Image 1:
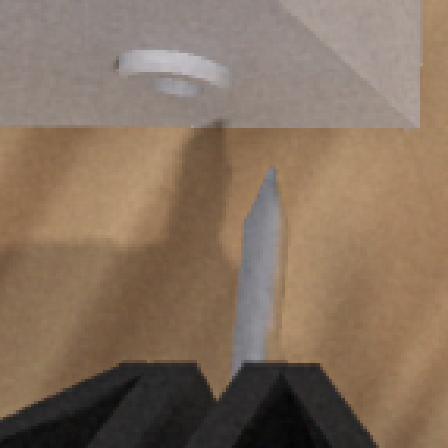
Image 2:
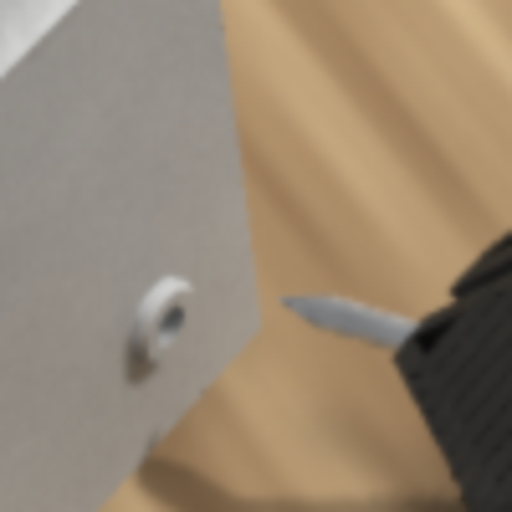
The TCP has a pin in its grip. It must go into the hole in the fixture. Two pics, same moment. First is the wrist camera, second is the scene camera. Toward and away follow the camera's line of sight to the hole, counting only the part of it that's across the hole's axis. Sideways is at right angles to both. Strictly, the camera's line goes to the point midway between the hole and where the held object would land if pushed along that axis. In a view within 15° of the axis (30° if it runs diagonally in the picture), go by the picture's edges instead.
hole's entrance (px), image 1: (176, 87)
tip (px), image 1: (272, 169)
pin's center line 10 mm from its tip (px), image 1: (257, 327)
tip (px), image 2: (280, 298)
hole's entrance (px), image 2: (170, 325)
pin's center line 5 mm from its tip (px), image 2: (341, 317)
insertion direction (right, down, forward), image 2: [-0.84, -0.34, 0.42]
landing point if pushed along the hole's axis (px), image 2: (221, 271)
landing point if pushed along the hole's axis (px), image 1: (275, 88)
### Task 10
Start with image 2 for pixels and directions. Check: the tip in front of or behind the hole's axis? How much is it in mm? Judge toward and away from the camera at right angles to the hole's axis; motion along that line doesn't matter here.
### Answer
3.4 mm behind
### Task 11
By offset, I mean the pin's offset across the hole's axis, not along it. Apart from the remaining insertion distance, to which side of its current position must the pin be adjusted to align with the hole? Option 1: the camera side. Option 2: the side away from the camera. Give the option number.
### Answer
1
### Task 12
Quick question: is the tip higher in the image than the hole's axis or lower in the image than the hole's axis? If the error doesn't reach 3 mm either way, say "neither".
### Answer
higher
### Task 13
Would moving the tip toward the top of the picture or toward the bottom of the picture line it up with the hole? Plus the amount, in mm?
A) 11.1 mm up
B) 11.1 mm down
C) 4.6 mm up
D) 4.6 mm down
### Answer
D
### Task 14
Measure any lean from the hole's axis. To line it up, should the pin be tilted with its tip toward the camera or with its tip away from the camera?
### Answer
Tilt it 8° with its tip toward the camera.
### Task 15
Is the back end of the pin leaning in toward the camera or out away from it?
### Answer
toward
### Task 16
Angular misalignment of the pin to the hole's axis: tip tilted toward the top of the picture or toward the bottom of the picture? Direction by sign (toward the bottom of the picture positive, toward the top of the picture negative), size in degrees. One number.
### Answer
6
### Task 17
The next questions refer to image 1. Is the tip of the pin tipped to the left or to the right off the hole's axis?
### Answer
right
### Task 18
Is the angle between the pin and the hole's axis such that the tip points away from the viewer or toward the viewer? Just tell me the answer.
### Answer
away
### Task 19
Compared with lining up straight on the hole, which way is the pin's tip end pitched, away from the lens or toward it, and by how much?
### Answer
Away from the lens, 9°
